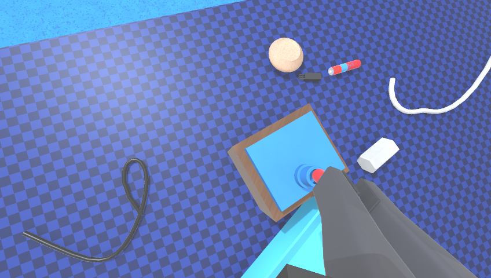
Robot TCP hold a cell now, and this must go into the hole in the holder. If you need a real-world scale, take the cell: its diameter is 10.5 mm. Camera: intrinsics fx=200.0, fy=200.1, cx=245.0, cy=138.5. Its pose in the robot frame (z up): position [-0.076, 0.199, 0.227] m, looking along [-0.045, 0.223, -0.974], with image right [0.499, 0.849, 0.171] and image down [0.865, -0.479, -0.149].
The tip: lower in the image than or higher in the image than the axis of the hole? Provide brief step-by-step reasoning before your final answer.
Tip at [318, 175], hole at [316, 176]
Gap along the axis ≈ 1.7 mm
Pushed straight in, it lands at [317, 175]
Its miss has a component of 1.6 px toward the top of the picture
Scale that way ≈ 1.33 px/mm
Offset = 1.6 / 1.33 = 1.2 mm
Answer: Higher
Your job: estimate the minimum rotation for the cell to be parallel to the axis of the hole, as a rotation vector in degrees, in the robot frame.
[-15, -12, 0]
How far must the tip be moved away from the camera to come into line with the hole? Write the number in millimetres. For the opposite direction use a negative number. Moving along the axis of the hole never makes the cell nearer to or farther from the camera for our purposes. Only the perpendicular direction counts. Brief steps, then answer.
Tip at [318, 175], hole at [316, 176]
Gap along the axis ≈ 1.7 mm
Pushed straight in, it lands at [317, 175]
Its miss has a component of 0.8 px further from the camera
Scale that way ≈ 1.21 px/mm
Offset = 0.8 / 1.21 = 0.7 mm
Answer: -0.7
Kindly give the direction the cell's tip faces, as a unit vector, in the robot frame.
[-0.21, 0.26, -0.94]
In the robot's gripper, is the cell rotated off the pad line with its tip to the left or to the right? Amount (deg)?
Hard to tell from this view: probably between 41 degrees left and 9 degrees right. A closer look or another angle would help.
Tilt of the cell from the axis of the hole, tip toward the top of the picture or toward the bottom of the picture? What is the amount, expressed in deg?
Can't tell exactly from this view: somewhere between 33 degrees up and 0 degrees. I'd look again from closer, or from another side.
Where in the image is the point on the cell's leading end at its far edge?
[325, 175]
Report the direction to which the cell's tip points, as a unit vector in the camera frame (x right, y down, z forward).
[-0.04, -0.16, 0.99]
